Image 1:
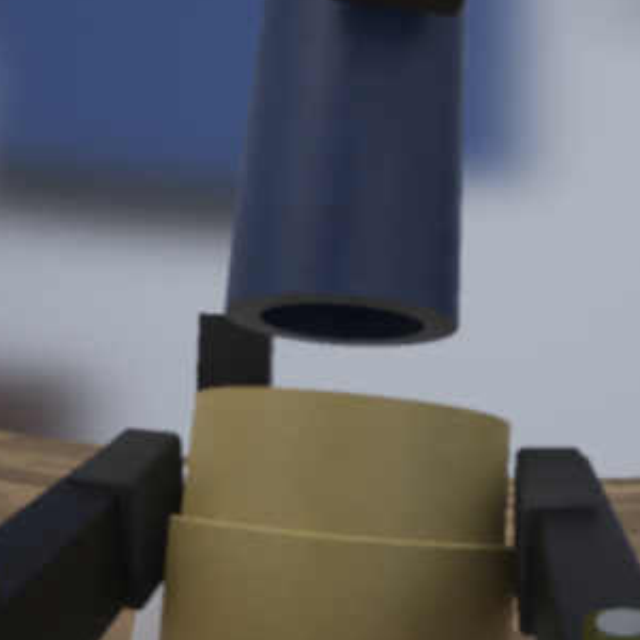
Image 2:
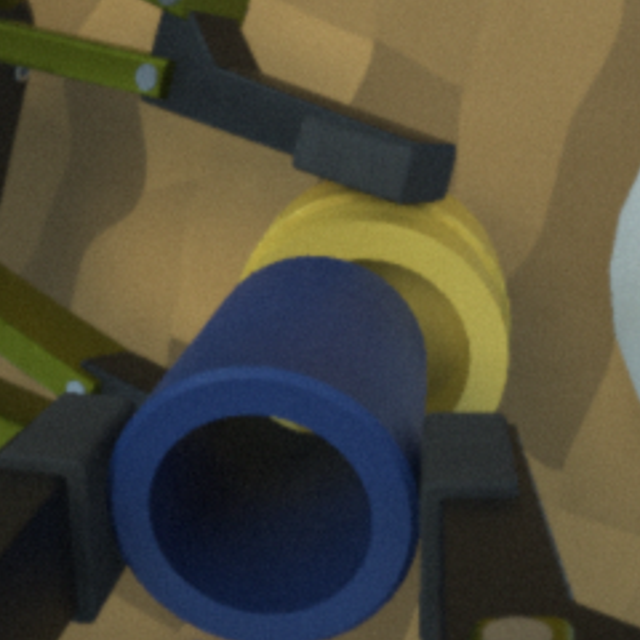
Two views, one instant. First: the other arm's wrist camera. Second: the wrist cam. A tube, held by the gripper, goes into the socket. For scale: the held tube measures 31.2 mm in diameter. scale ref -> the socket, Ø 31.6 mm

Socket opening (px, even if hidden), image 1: [352, 416]
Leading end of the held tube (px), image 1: [341, 323]
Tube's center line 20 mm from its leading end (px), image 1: [350, 183]
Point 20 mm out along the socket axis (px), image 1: [365, 277]
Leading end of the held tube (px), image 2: [316, 361]
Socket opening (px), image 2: [365, 358]
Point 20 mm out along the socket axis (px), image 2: [357, 406]
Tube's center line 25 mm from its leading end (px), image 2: [294, 421]
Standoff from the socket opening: 11.4 mm
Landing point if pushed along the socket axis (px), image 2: [323, 337]
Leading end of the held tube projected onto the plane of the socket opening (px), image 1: [333, 408]
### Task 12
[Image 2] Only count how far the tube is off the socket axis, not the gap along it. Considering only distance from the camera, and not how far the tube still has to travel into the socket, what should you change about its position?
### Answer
Move it farther from the camera
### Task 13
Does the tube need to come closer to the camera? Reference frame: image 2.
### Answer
No.
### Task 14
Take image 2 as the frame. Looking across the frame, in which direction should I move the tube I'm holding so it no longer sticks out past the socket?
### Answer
To the right.
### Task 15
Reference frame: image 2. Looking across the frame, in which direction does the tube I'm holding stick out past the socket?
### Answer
To the left.
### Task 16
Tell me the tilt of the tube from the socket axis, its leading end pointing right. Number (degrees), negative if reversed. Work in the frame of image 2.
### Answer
1
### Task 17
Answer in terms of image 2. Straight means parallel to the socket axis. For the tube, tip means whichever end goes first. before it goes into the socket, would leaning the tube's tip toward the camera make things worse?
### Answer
no
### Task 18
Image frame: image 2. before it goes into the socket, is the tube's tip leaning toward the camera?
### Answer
no
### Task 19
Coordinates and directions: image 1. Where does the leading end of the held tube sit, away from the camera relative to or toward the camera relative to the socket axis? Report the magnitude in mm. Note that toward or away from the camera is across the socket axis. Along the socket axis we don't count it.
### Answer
Toward, 6.6 mm
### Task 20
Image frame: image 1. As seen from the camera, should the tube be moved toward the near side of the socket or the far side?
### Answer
far
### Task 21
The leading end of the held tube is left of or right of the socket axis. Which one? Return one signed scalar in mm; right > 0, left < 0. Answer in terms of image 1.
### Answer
-2.6
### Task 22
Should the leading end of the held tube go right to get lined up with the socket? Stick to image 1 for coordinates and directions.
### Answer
Yes
